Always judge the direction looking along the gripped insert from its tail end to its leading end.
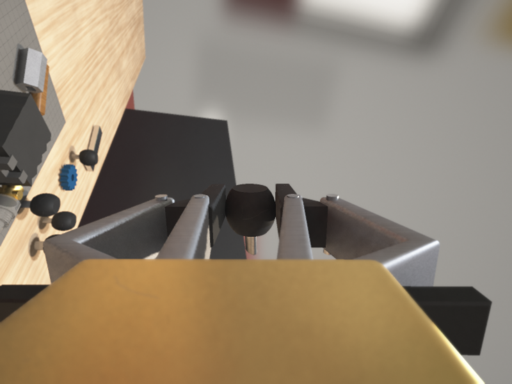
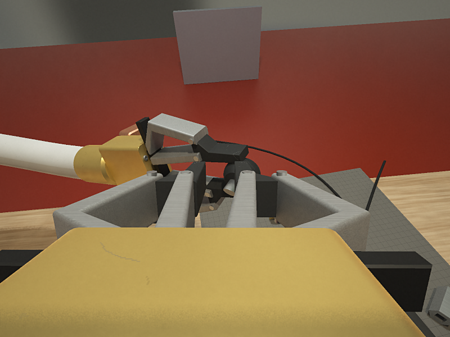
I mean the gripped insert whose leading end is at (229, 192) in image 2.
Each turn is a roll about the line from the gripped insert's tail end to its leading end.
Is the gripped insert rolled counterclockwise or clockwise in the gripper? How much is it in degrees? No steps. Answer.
Counterclockwise, 24°
